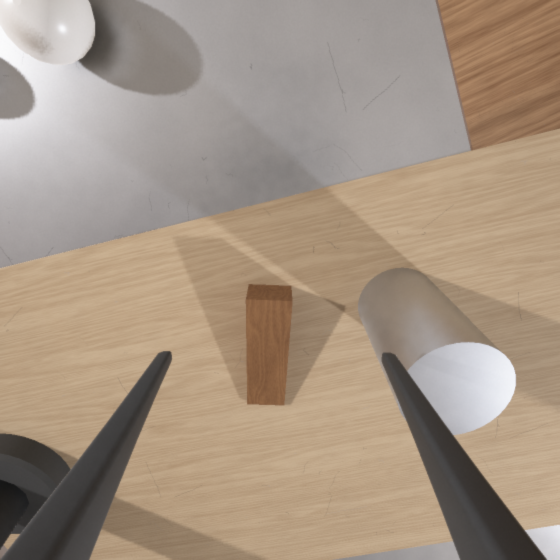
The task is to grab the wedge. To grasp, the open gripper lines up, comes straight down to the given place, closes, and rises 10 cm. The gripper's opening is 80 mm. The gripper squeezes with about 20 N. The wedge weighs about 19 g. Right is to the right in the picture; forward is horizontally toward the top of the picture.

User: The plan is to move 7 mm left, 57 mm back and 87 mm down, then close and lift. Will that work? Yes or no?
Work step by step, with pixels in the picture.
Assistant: Open fingertips: (207, 350) and (327, 351)
Their height above the table: 6 mm
Way in: clear.
The fingers overlap it by 8 mm from their tips.
Width at the pads: 26 mm
Once gripped, the pads press on it head-on.
Weight: about 19 g
Center of mass: (268, 338), 10 mm horizontally from the middle of where it's gripped
The pads can hold that.
Answer: Yes

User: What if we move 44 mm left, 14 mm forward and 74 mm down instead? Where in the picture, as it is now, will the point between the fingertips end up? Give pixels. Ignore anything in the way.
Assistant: (198, 257)

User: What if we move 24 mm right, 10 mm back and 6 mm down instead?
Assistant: (336, 367)
